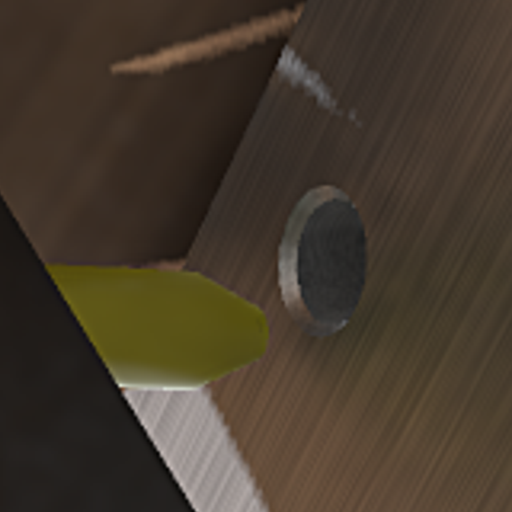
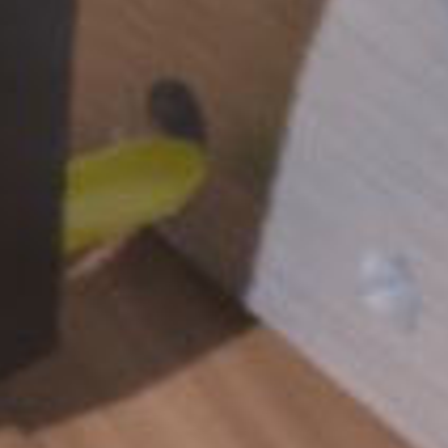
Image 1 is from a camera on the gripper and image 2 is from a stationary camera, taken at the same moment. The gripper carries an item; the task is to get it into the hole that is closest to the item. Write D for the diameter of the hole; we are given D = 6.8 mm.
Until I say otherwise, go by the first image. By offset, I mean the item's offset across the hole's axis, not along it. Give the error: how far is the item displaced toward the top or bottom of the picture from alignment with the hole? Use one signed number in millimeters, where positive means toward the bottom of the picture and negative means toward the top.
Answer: +4.1 mm
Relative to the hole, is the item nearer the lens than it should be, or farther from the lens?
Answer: Farther
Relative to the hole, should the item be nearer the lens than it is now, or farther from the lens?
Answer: Nearer
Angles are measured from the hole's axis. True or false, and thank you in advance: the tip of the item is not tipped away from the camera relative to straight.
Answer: True
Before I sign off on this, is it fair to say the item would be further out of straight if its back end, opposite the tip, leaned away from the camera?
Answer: Yes
